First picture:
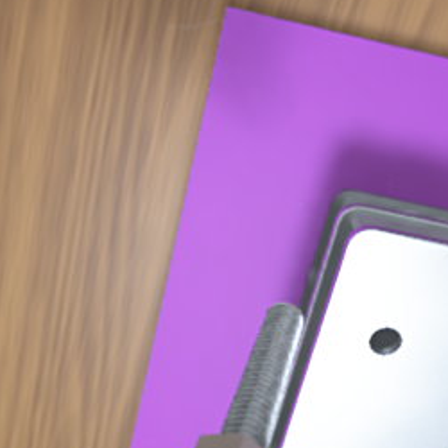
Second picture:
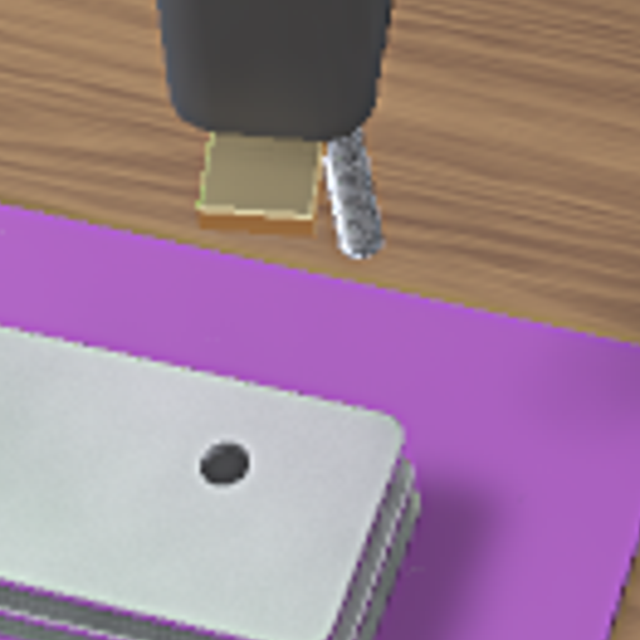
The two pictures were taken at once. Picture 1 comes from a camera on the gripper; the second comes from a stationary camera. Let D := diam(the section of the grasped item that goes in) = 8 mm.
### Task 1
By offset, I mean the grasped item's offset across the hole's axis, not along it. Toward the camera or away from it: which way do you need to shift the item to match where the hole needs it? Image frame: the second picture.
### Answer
Toward

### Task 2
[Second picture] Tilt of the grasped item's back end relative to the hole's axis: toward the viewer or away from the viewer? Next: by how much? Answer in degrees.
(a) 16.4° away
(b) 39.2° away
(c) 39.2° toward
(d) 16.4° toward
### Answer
a

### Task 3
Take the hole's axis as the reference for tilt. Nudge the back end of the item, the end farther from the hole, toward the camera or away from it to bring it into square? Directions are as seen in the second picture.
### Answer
Toward the camera
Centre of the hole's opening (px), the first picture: (385, 341)
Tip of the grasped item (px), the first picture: (284, 317)
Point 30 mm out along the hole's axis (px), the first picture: (419, 424)
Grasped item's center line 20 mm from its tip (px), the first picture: (262, 384)
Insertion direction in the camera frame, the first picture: [0.00, -0.33, 0.94]
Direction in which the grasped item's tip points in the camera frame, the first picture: [0.28, -0.37, 0.89]
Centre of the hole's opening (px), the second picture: (225, 464)
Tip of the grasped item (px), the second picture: (362, 245)
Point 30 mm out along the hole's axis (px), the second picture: (195, 382)
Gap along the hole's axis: 28.7 mm
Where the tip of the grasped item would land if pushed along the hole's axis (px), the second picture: (382, 326)
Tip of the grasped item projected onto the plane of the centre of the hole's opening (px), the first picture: (274, 253)
